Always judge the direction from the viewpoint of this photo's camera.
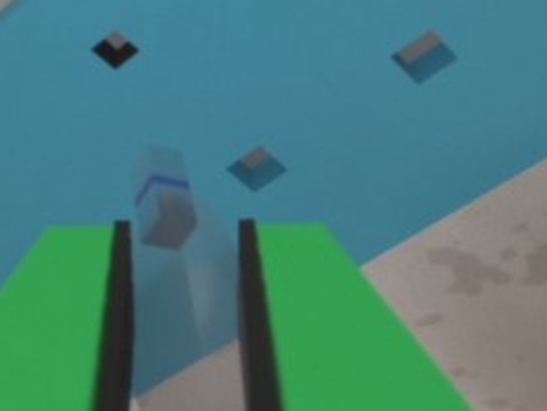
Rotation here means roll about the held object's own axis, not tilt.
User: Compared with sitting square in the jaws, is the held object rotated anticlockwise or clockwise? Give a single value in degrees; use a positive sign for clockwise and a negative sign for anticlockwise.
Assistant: +28
